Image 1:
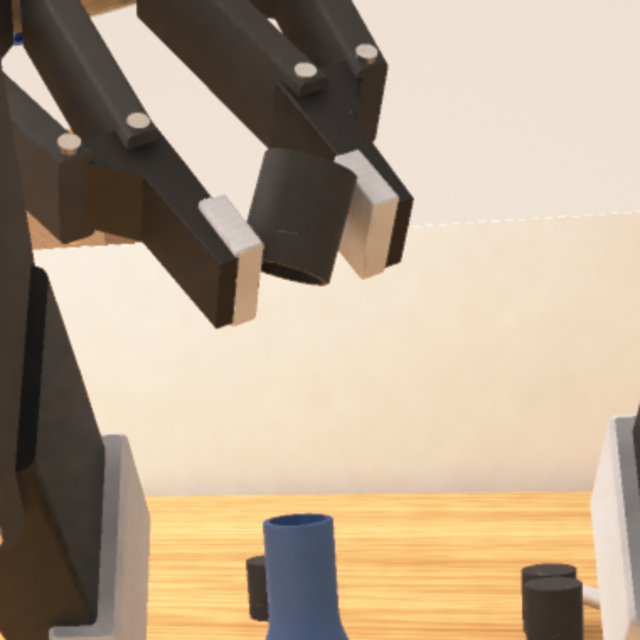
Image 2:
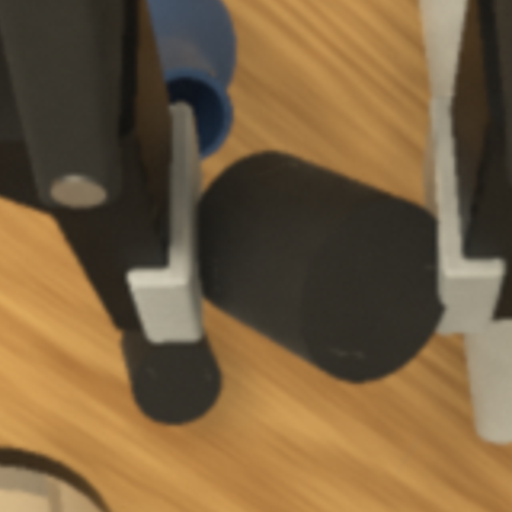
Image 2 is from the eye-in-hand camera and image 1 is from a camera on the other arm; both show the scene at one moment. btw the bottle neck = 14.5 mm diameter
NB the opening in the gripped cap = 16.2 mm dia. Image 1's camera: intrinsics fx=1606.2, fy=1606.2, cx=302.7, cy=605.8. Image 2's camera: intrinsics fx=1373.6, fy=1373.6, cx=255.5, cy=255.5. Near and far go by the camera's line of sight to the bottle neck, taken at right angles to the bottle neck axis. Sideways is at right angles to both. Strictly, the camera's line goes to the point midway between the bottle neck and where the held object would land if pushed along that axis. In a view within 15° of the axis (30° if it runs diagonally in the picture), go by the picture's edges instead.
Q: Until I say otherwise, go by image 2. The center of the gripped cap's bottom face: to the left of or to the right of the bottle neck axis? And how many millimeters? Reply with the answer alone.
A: 1 mm right

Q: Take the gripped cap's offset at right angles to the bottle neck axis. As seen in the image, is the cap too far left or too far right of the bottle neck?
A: Too far right
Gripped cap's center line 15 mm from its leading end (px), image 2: (339, 273)
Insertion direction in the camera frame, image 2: [-0.20, -0.37, 0.91]
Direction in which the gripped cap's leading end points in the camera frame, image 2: [-0.54, -0.28, 0.79]
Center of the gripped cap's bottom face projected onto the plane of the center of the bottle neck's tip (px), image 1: (299, 518)
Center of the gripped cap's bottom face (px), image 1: (283, 272)

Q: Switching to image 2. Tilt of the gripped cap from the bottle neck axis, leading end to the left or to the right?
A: Left
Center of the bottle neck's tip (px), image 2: (184, 117)
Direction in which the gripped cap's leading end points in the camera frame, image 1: [-0.26, 0.97, 0.05]
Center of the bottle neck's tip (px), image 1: (297, 519)
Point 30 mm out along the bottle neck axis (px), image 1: (287, 371)
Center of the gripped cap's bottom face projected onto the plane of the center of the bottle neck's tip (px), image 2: (189, 110)
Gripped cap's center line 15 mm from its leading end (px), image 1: (302, 197)
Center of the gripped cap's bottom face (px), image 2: (259, 233)
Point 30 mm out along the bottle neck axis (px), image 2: (220, 185)
